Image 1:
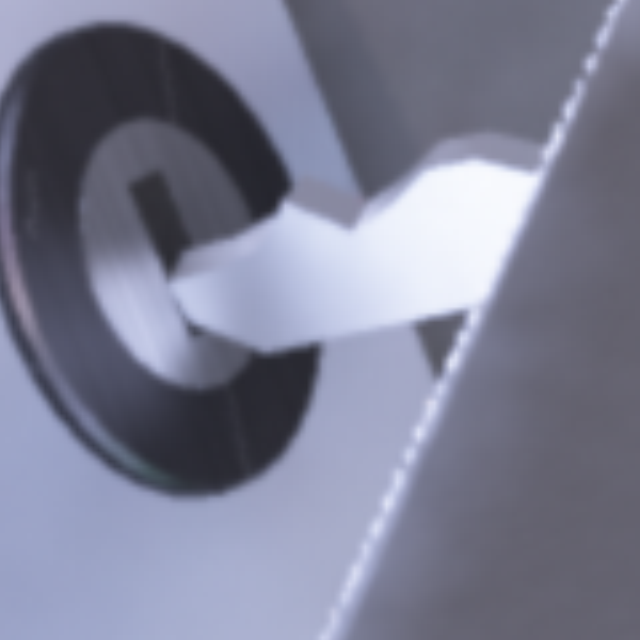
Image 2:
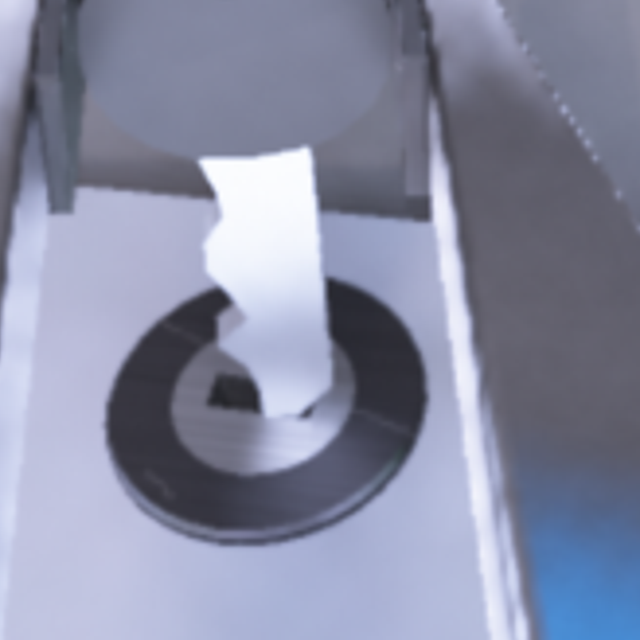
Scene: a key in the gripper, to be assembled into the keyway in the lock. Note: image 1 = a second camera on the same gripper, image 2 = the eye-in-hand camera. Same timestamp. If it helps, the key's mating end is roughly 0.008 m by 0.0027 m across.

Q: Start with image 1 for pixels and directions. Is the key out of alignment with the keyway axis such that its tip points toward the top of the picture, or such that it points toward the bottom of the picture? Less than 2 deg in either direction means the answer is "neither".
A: Up
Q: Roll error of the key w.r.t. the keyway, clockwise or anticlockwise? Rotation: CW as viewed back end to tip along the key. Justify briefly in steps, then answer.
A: Across its tip, its midline runs from (176, 267) to (197, 304)
Matched to the keyway, that would run from (179, 263) to (194, 308)
So it's rolled about 19° anticlockwise
Final answer: Anticlockwise
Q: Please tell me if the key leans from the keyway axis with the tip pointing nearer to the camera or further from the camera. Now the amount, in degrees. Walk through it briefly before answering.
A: If it were straight, the key would be seen about 53° from end-on
It's seen about 60° from end-on
Its back end leans 60 - 53 = 7° further from the camera, so its tip points nearer to the camera
Final answer: Nearer, 7 deg
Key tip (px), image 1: (187, 285)
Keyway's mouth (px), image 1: (175, 253)
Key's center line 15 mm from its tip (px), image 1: (453, 224)
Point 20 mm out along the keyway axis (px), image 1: (502, 151)
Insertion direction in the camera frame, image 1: [-0.89, 0.25, 0.39]
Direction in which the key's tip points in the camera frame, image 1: [-0.94, 0.21, 0.27]
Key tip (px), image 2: (281, 402)
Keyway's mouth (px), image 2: (263, 396)
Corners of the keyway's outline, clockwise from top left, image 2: (217, 372), (321, 386), (309, 420), (204, 406)
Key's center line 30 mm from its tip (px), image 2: (244, 101)
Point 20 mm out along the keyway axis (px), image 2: (207, 224)
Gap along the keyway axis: 0.3 mm
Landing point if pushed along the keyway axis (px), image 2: (281, 405)
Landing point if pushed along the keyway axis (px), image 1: (181, 287)
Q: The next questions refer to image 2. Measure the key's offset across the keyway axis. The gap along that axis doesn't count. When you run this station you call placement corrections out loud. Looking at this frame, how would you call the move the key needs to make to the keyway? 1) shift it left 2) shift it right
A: 1
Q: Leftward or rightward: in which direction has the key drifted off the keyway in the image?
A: Rightward
